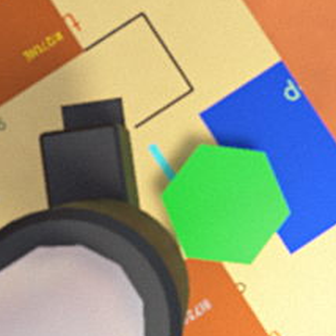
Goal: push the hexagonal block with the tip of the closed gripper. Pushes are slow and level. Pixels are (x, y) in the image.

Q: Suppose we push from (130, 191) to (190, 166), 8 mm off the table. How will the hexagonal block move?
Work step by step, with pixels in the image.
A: In the image, it goes mostly right.
The center of mass is at (225, 203).
The push's line passes above the center of mass.
Pushing right, above the center of mass, turns it clockwise.
Answer: It slides, and turns clockwise by about 25° (seen from above).
